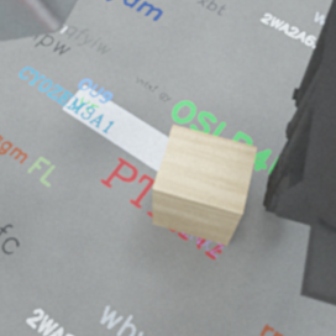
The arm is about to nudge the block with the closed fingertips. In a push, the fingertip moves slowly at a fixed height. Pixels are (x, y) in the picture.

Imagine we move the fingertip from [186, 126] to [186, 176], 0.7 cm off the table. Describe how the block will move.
It slides, and turns counterclockwise by about 25° (seen from above).
